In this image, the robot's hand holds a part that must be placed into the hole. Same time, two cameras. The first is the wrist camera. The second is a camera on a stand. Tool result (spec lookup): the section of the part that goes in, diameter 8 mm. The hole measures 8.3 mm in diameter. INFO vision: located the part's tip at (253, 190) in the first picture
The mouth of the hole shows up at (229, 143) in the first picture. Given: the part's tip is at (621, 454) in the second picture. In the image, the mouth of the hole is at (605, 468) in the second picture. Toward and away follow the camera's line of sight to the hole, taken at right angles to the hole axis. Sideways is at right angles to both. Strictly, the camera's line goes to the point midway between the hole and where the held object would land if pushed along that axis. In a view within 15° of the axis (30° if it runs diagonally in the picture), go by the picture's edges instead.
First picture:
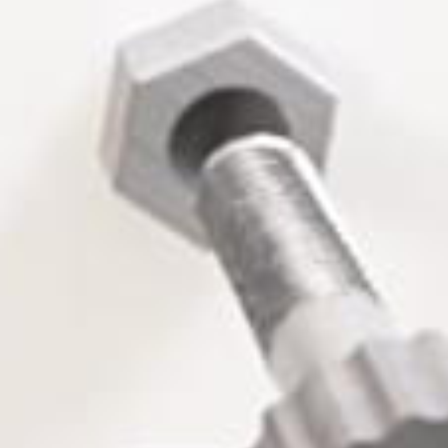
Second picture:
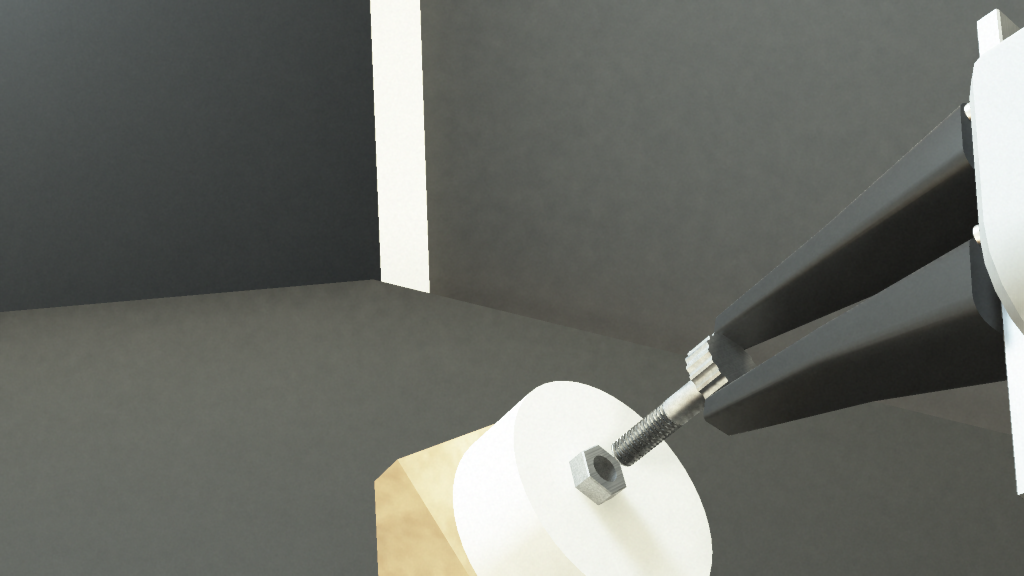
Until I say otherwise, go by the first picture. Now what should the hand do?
It's lined up and straight, so push it straight in.
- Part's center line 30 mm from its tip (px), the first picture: (374, 433)
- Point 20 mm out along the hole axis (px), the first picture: (300, 287)
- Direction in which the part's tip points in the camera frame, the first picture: [-0.25, -0.33, 0.91]
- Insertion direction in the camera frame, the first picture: [-0.25, -0.33, 0.91]
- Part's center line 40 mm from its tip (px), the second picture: (724, 372)
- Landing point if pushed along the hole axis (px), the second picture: (604, 468)
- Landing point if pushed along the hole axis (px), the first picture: (229, 142)
